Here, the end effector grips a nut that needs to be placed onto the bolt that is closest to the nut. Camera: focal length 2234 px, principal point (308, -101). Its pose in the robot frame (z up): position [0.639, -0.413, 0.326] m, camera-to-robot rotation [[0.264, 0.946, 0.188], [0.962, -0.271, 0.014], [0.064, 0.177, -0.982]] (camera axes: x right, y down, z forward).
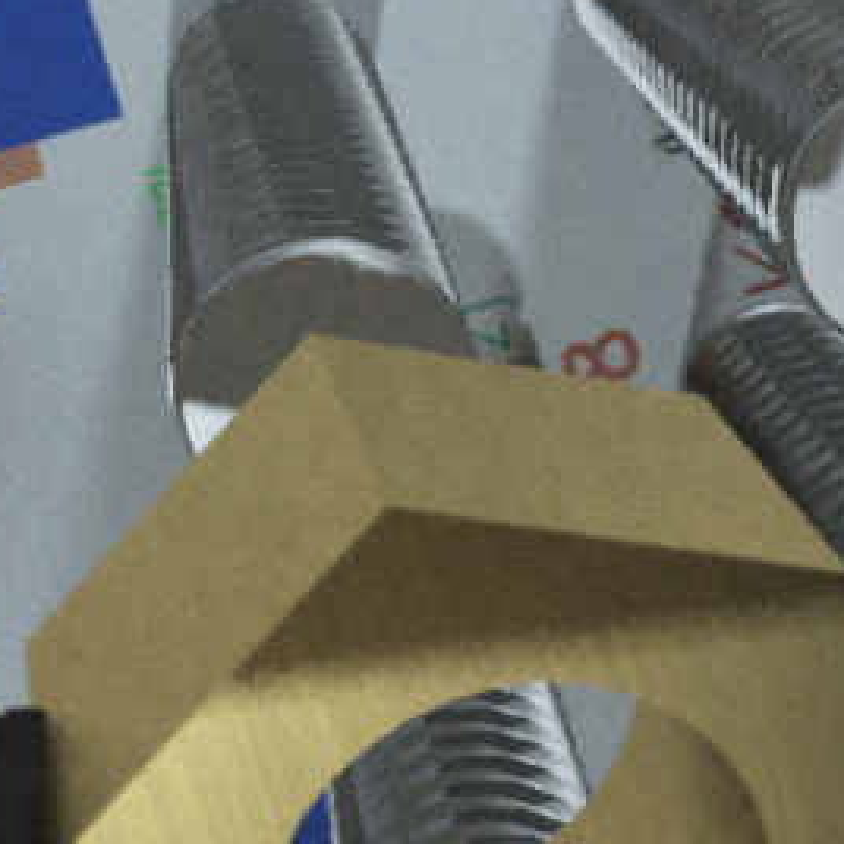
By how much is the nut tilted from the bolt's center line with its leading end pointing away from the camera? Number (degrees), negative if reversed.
-1.8
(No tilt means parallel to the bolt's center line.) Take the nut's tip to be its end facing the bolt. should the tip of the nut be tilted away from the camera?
yes
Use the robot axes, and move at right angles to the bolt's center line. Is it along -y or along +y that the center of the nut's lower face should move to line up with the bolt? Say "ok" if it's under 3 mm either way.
ok
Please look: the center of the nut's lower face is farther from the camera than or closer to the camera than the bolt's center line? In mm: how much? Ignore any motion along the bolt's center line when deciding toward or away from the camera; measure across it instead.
Closer, 1.0 mm
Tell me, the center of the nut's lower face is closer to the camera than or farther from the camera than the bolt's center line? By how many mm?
Closer, 1.0 mm
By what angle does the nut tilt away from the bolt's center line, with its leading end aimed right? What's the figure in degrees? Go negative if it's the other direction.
-5.7
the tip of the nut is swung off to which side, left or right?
left
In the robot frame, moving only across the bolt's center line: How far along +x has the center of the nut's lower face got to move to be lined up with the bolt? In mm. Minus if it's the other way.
0.9
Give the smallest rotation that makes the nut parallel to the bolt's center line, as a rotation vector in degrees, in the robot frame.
[6, -2, 0]
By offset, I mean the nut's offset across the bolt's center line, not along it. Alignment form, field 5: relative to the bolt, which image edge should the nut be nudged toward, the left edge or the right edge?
Left edge
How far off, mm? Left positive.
-1.9 mm
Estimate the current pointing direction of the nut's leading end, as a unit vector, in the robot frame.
[-0.04, -0.10, -0.99]
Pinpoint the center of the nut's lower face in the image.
(424, 690)
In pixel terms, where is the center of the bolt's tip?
(327, 391)
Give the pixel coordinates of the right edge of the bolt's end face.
(469, 361)
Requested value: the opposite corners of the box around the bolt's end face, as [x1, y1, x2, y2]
[182, 253, 470, 526]
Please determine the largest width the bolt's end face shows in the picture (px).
290 px
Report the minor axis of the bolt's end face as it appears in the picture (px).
271 px
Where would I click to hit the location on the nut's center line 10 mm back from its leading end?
(477, 819)
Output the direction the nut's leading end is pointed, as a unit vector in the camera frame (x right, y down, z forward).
[-0.17, -0.19, 0.97]
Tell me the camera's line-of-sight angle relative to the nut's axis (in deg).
32.8°
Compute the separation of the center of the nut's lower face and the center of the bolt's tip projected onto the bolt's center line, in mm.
38.1 mm
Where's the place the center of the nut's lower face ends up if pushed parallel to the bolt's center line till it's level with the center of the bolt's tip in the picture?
(354, 369)
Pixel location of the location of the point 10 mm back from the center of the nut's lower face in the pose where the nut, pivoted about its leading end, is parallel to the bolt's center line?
(452, 818)
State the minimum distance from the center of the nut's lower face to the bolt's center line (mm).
2.2 mm
